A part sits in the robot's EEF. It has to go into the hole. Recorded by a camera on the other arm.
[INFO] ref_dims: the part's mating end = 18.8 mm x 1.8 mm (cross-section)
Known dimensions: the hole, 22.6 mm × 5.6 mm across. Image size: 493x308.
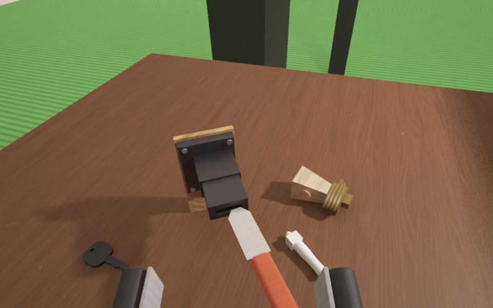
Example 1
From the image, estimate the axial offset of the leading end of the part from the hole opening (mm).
3 mm
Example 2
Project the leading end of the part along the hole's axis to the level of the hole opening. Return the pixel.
(234, 206)
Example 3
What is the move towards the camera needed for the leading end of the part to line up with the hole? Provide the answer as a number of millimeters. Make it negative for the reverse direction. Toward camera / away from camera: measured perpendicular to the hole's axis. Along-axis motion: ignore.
-1
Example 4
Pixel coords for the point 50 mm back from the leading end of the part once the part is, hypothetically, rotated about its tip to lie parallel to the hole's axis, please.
(254, 260)
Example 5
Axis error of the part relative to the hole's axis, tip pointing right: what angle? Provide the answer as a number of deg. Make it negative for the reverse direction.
-6
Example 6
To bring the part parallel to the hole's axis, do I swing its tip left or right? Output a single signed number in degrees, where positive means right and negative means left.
6
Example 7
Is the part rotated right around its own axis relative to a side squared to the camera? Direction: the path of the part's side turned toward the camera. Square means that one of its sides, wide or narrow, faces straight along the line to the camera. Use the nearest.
Yes
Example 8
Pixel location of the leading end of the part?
(235, 208)
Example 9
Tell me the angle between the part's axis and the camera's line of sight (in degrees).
52 degrees
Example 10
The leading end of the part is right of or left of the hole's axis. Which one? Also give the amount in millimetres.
Right, 5 mm
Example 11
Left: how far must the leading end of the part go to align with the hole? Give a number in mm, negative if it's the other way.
5
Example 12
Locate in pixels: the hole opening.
(229, 209)
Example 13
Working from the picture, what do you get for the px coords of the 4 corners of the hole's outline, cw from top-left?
(215, 210), (241, 204), (242, 208), (216, 214)
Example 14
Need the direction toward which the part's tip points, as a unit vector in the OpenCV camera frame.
[-0.38, -0.58, 0.72]
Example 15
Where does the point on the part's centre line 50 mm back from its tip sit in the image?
(260, 258)
